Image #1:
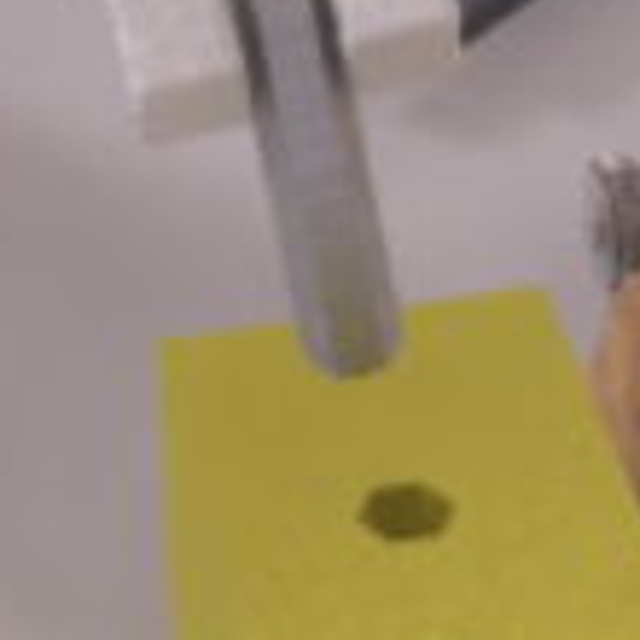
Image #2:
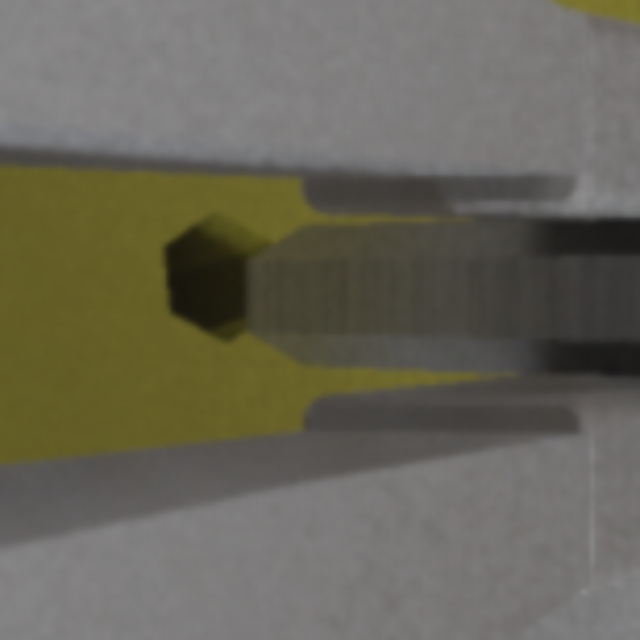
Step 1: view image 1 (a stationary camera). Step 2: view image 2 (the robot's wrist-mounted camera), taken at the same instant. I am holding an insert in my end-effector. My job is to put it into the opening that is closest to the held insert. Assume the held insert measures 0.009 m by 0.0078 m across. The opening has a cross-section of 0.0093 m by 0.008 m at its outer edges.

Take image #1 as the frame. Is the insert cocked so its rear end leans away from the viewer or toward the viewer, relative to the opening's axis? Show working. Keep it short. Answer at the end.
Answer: If it were straight, the insert would be seen about 53° from end-on
It's seen about 51° from end-on
Its rear end leans 53 - 51 = 2° toward the viewer, so its tip points away from the viewer
So: Toward
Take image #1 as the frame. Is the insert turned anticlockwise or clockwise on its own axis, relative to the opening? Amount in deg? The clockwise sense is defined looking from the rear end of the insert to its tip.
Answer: 2° clockwise
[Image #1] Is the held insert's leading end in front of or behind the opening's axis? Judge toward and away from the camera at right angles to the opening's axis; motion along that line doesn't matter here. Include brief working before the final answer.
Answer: Image #1: tip at (355, 348), opening at (406, 512)
Image #2: tip at (304, 295), opening at (221, 277)
Let g be the gap along the axis, d the offset away from image #1's camera, and s the offset to the right in image #1
s ≈ -4.1 mm
In image #1 it looks 14.3 mm out along the axis: 0.78 g + 0.62 d = 14.3
In image #2 it looks 4.4 mm out along the axis: 0.44 g - 0.8 d + 0.41 s = 4.4
Solving: g = 17.0 mm, d = 1.7 mm
So: Behind
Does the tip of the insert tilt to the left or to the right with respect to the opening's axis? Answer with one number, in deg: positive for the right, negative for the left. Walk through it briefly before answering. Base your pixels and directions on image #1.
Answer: Tip at (355, 348)
30 mm back along its center line: (296, 77)
If it were straight, that would be at (347, 64)
The difference has a component of 51.1 px to the left
At about 11.82 px/mm, that's 51.1 / 11.82 = 4.3 mm
Its rear end leans asin(4.3 / 30) = 8° that way, so its tip points to the right
So: 8
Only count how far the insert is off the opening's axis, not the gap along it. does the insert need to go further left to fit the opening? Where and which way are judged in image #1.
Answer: no
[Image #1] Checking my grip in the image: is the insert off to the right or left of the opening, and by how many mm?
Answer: Left, 4.1 mm
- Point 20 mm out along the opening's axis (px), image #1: (402, 330)
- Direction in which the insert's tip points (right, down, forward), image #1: [0.22, 0.81, 0.54]
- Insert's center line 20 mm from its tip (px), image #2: (466, 296)
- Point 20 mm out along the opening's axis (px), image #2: (356, 229)
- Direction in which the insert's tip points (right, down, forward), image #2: [-0.67, 0.02, 0.74]
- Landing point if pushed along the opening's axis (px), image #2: (192, 332)
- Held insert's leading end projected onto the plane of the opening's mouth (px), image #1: (359, 500)
